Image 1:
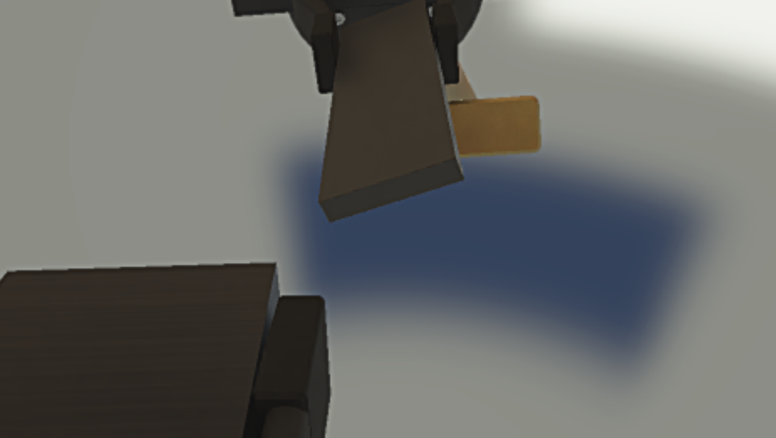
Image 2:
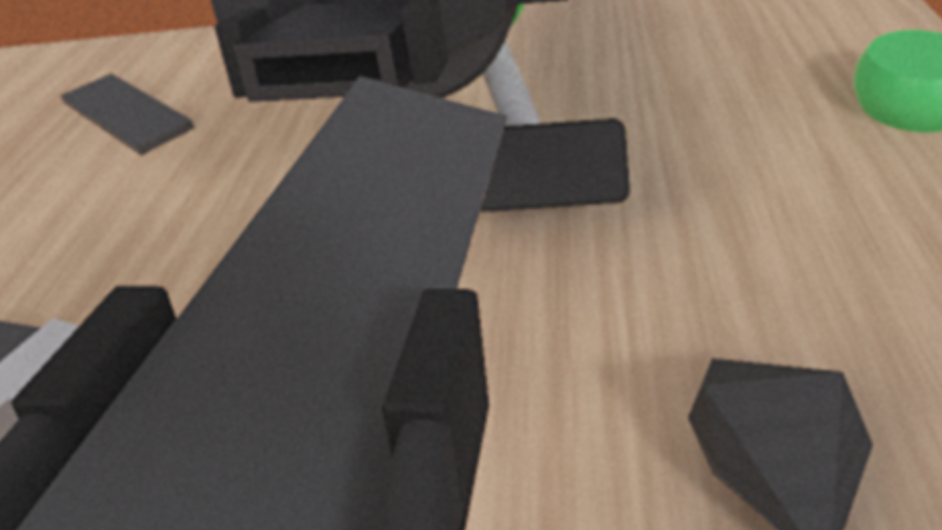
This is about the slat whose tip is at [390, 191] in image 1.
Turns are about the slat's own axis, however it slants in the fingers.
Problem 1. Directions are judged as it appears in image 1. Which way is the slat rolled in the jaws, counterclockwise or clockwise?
counterclockwise

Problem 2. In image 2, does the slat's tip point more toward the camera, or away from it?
away
